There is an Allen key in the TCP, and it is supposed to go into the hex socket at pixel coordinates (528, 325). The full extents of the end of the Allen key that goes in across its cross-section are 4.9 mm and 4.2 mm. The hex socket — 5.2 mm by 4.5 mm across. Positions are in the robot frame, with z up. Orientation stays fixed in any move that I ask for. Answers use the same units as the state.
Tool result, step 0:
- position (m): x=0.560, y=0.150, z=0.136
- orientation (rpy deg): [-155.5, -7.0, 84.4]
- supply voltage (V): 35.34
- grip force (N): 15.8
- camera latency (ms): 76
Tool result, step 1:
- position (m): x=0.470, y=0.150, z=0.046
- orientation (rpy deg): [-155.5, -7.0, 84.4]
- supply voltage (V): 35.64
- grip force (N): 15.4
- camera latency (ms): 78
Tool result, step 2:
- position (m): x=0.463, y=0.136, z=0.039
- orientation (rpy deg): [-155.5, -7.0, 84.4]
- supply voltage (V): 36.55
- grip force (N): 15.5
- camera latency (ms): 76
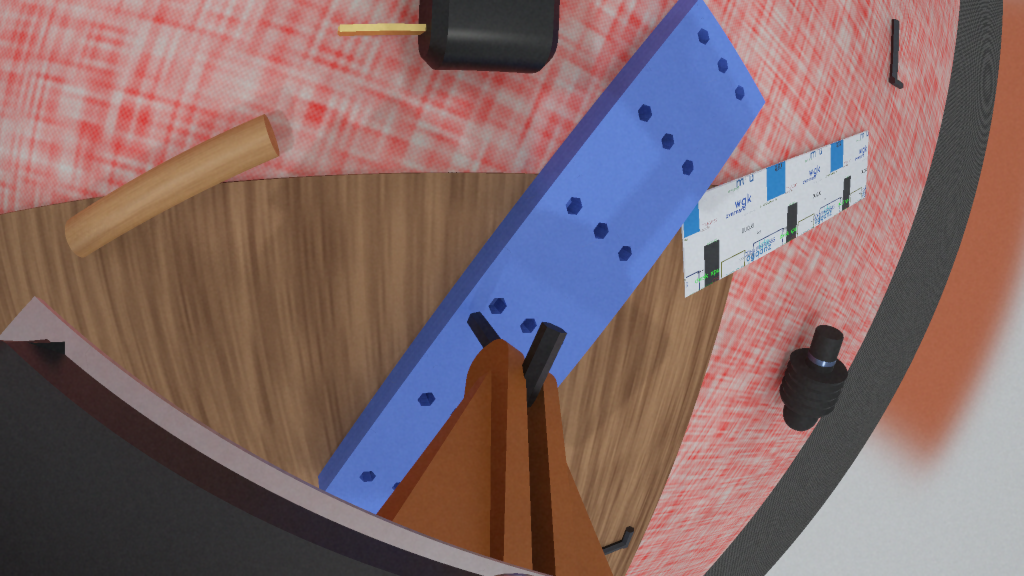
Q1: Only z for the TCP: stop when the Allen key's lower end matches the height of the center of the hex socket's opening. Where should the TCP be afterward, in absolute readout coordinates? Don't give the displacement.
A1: x=0.463, y=0.136, z=0.036
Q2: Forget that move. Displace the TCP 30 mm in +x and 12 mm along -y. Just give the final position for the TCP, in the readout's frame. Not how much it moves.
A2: x=0.493, y=0.124, z=0.039
